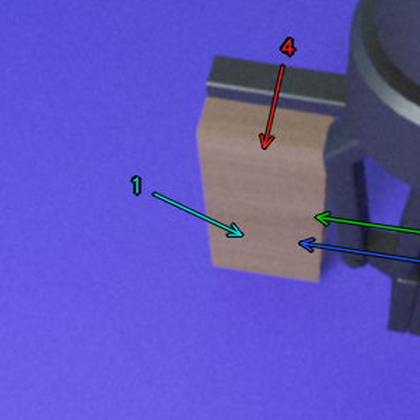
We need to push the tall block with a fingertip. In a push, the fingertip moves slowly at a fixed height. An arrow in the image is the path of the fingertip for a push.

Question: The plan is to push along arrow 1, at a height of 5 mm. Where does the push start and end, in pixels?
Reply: From (154, 194) to (240, 234)

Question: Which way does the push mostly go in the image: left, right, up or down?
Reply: right

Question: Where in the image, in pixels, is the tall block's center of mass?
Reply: (267, 194)

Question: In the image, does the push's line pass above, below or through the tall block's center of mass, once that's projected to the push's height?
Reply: Through it

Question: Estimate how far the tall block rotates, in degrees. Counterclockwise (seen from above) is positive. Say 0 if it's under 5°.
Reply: 0
